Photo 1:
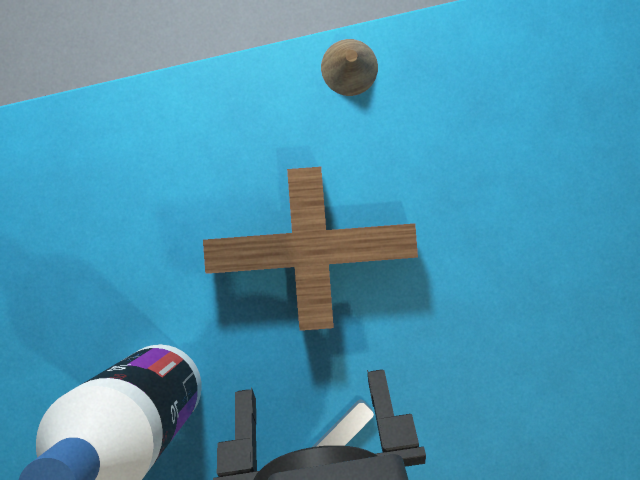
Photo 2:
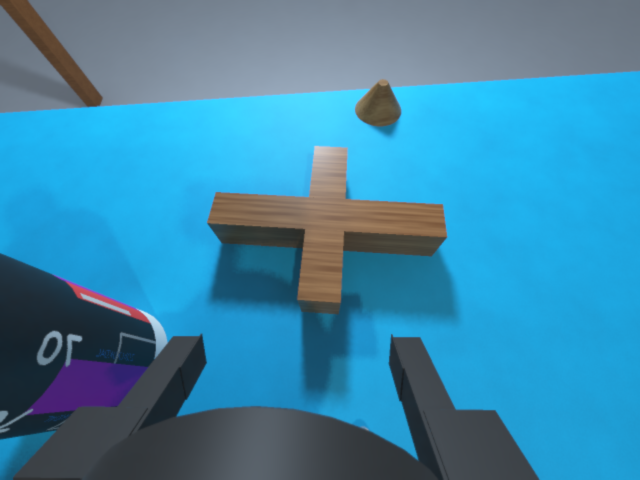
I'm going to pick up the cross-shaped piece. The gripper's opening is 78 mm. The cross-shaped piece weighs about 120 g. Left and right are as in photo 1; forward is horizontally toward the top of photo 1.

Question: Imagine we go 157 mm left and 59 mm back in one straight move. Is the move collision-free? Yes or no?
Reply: No
